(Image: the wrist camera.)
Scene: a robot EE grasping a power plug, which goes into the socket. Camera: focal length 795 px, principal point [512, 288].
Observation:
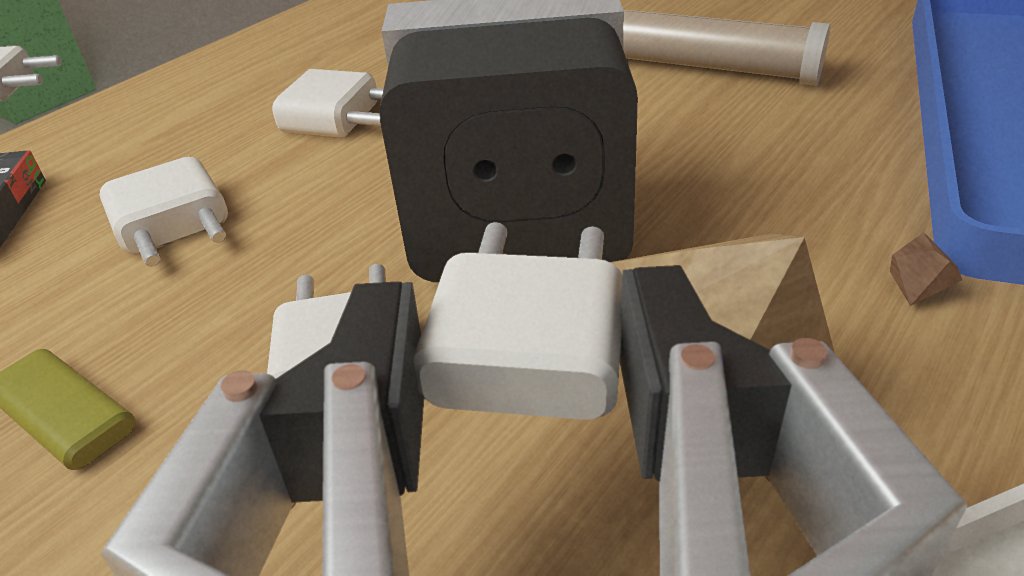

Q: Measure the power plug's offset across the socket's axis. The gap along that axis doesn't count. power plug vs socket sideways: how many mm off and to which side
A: 2.9 mm, right
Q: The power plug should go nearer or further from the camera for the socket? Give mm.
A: Further, 7.5 mm.
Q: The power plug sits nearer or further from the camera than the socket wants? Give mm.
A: Nearer, 7.5 mm.
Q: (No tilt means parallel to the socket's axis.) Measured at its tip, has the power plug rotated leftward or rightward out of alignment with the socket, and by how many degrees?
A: Rightward, 10°
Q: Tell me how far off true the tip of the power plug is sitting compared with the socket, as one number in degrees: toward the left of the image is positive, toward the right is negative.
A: -10°
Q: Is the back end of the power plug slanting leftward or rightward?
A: It slants leftward.
